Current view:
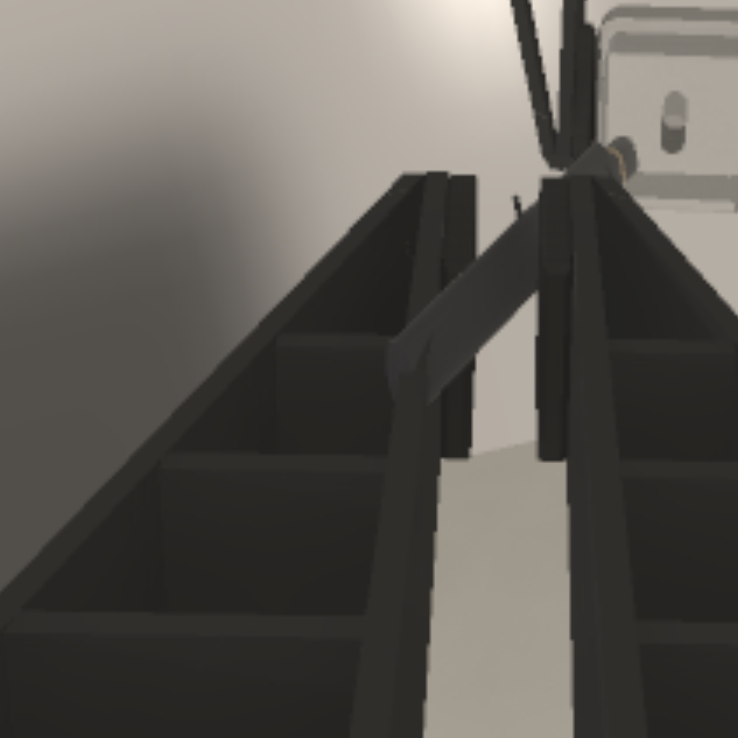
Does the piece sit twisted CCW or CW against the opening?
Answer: It sits twisted 14° CCW.
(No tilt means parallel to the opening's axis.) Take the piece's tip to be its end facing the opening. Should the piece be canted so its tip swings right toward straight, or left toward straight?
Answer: Left
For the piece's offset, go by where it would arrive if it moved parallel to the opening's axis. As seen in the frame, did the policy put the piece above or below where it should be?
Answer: Above
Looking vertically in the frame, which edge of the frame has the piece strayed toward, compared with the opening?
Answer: The top edge
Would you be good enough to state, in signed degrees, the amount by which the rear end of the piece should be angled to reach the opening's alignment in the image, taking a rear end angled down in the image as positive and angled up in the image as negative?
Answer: +5°
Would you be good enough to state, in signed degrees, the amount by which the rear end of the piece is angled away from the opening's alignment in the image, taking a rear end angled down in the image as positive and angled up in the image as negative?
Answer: -5°
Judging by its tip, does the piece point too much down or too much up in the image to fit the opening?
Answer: down
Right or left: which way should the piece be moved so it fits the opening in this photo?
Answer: right
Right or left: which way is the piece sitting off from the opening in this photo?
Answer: left
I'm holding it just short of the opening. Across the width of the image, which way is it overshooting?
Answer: To the left.
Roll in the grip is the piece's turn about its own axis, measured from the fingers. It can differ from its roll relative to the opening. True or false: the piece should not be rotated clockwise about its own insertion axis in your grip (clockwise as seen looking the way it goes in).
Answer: False
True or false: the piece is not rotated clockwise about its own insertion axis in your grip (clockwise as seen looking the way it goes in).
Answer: True
